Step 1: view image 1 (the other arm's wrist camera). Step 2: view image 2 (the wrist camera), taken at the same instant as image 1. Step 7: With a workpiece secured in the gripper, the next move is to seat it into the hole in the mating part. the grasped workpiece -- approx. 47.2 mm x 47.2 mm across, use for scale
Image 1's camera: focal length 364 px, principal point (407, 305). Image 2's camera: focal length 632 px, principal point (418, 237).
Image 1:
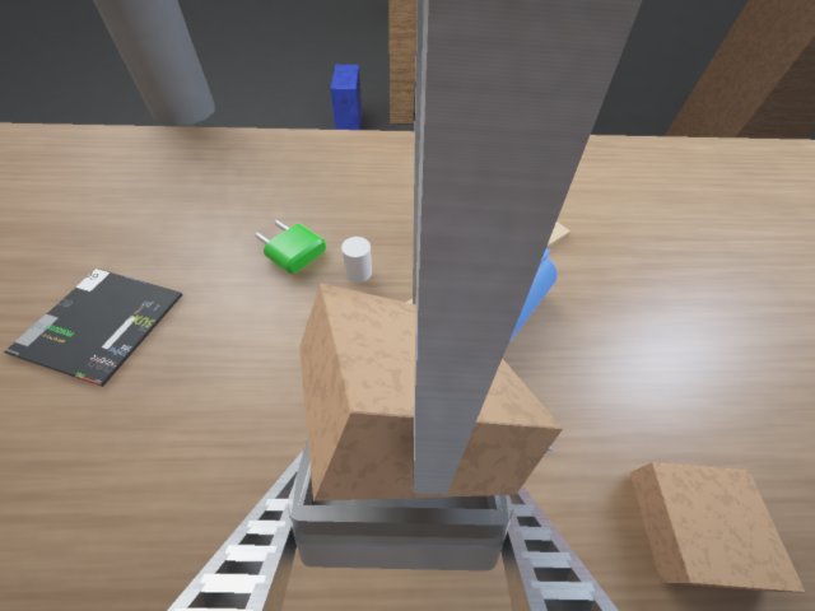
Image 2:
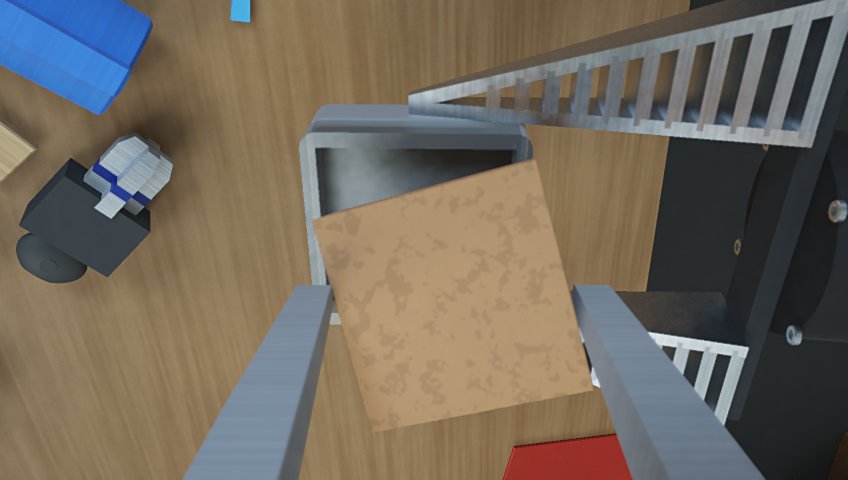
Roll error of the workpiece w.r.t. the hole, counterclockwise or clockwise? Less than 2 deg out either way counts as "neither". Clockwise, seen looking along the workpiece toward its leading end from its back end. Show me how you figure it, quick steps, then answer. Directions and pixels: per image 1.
Across its leading end, its midline runs from (304, 407) to (470, 420)
Matched to the hole, that would run from (307, 387) to (479, 439)
So it's rolled about 17° counterclockwise
Answer: counterclockwise
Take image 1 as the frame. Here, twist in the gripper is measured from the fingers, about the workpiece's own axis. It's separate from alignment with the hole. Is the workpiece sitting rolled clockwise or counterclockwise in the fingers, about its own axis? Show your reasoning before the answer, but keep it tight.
Across its leading end, its midline runs from (304, 407) to (470, 420)
Square in the fingers, that would run from (306, 389) to (478, 437)
So it's rolled about 15° counterclockwise
Answer: counterclockwise
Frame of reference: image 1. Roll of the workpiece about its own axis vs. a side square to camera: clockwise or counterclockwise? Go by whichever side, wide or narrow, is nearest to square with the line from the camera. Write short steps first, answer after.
Across its leading end, its midline runs from (304, 407) to (470, 420)
Square to the camera, that would run from (316, 373) to (480, 457)
So it's rolled about 34° counterclockwise
Answer: counterclockwise
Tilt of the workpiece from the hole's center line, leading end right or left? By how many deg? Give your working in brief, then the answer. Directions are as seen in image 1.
Leading end at (396, 414)
10 mm back along its center line: (411, 383)
If it were straight, that would be at (397, 385)
The difference has a component of 14.2 px right
At about 4.09 px/mm, that's 14.2 / 4.09 = 3.5 mm
Its back end leans asin(3.5 / 10) = 20° that way, so its leading end points left
Answer: 20 deg left
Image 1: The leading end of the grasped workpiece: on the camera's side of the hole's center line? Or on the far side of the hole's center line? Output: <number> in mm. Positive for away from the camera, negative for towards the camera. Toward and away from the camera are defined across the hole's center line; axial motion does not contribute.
-11.2
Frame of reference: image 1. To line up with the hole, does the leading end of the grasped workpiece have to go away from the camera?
yes
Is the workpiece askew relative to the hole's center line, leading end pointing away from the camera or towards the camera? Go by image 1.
towards
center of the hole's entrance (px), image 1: (402, 428)
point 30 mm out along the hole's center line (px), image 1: (404, 352)
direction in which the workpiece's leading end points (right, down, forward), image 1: [-0.37, 0.86, 0.36]
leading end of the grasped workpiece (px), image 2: (460, 282)
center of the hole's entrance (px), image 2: (415, 237)
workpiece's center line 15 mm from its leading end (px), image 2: (453, 296)
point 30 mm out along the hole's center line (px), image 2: (410, 303)
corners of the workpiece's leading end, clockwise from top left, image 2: (340, 210), (535, 158), (585, 356), (392, 395)
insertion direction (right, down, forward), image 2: [0.03, -0.48, 0.88]
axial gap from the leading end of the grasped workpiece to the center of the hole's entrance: 18.8 mm
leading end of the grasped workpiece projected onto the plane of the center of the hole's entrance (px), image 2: (458, 243)
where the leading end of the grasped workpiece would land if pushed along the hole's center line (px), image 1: (395, 460)
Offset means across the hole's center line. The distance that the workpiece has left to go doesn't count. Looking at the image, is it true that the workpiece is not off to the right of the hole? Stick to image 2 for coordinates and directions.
No
